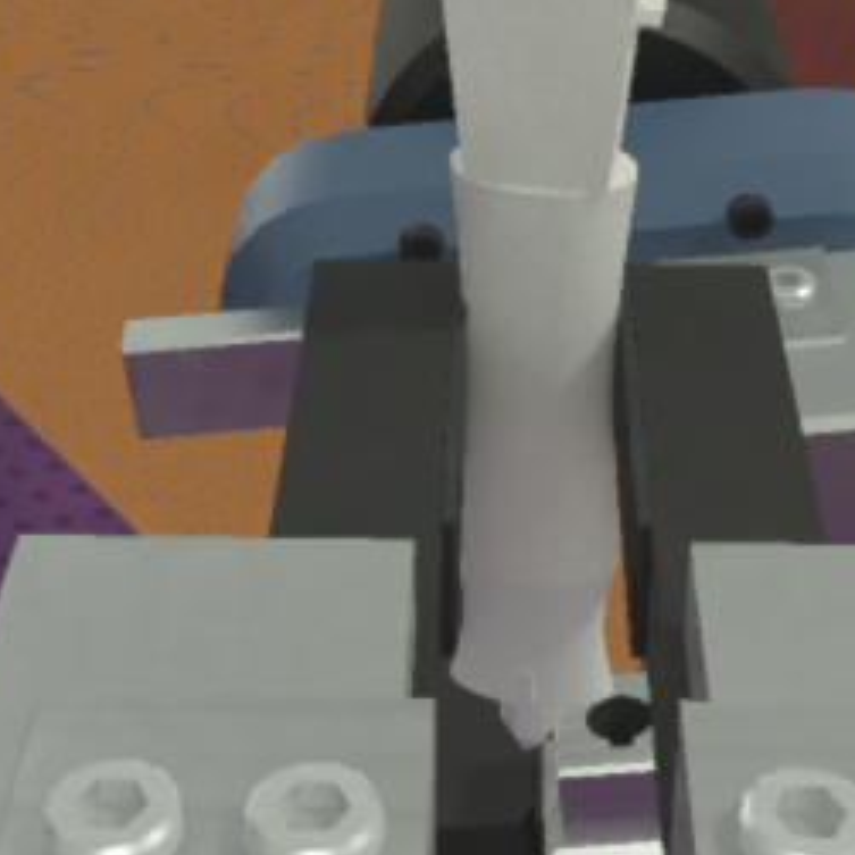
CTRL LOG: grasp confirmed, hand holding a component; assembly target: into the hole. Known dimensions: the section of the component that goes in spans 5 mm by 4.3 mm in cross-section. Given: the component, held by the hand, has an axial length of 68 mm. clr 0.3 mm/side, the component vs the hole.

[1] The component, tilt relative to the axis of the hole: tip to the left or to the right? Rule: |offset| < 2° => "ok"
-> Left
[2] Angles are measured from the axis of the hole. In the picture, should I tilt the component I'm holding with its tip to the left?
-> No
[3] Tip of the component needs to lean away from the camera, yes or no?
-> No
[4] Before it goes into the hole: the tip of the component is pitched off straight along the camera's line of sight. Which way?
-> Away from the lens
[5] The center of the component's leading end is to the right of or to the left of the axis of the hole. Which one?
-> Left
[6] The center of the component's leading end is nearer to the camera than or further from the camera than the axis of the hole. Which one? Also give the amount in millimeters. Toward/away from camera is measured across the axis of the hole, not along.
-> Nearer, 1.2 mm
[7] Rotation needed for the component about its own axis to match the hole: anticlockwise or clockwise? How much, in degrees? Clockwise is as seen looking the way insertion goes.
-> Anticlockwise, 10°
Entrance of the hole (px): (619, 717)
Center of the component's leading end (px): (530, 735)
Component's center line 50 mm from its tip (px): (544, 106)
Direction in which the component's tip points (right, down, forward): [-0.01, 0.90, 0.43]
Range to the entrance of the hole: 15.5 cm
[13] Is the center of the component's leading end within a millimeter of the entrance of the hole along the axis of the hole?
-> Yes
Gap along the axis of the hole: 0.3 mm
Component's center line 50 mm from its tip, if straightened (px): (452, 87)
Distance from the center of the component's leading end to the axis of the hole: 6.6 mm
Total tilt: 8°
